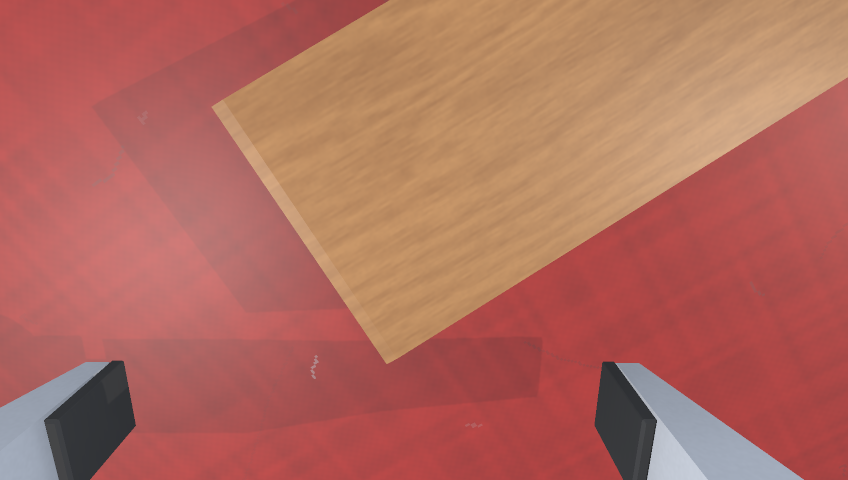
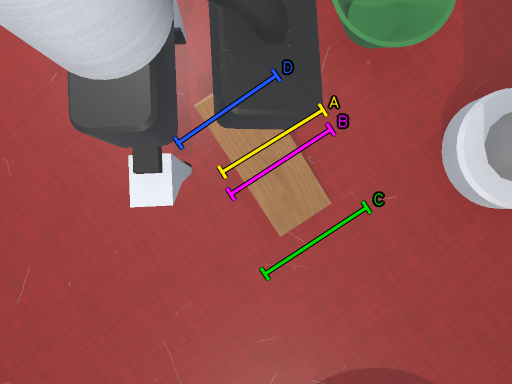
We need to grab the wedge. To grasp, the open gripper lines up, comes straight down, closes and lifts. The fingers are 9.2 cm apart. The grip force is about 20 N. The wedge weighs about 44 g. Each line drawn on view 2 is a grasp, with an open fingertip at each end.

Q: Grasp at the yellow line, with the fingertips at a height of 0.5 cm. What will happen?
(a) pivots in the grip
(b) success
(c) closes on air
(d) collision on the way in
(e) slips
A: b
